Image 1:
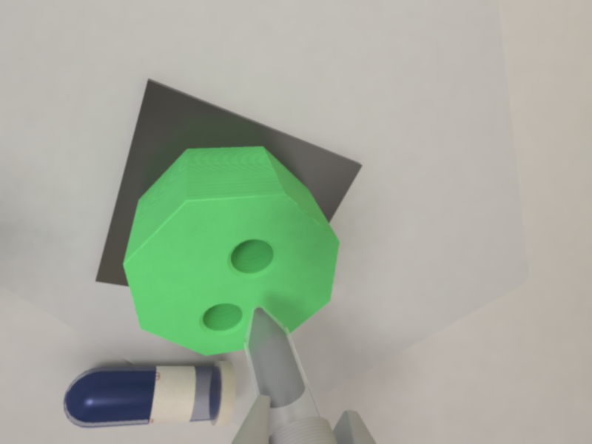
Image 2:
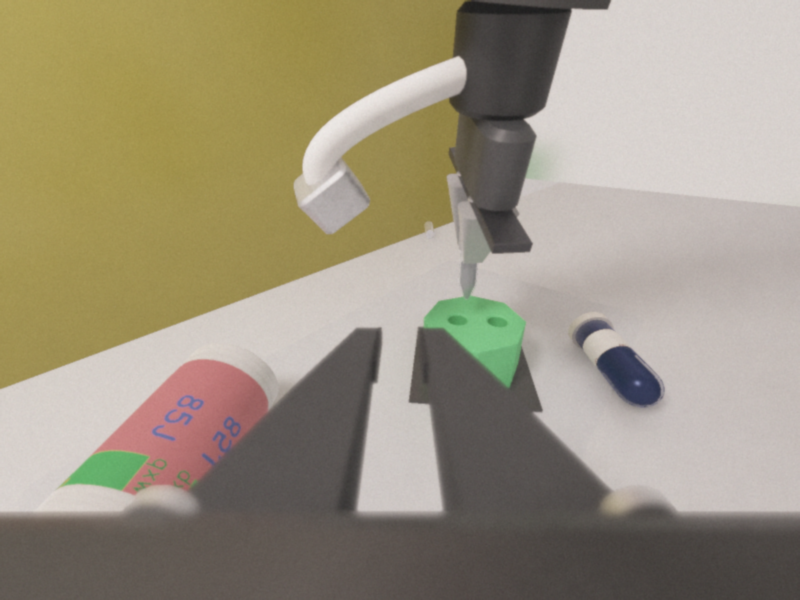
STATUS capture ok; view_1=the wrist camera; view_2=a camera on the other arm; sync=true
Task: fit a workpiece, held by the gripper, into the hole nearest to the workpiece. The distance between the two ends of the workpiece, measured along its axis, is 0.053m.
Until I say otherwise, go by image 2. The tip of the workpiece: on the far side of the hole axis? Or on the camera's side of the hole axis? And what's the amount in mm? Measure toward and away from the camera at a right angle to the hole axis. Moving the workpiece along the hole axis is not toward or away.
1.5 mm to the far side

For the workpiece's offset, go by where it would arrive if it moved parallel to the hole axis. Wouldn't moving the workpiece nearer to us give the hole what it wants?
Yes

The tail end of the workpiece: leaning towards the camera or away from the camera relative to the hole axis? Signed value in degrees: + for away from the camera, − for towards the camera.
4

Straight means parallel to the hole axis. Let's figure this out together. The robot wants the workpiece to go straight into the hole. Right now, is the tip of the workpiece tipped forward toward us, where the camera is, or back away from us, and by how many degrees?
Forward toward us, 4 degrees.
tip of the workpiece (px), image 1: (257, 308)
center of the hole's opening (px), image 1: (253, 259)
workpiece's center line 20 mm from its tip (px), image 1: (274, 363)
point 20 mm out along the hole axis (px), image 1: (262, 300)
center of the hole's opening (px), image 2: (457, 319)
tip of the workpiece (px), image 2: (466, 299)
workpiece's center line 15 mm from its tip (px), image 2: (467, 280)
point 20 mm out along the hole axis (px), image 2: (459, 297)
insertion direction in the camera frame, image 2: [0.03, 0.86, 0.50]
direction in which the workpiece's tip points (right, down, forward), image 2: [0.03, 0.90, 0.44]
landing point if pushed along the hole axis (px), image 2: (464, 318)
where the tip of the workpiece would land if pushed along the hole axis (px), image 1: (249, 271)
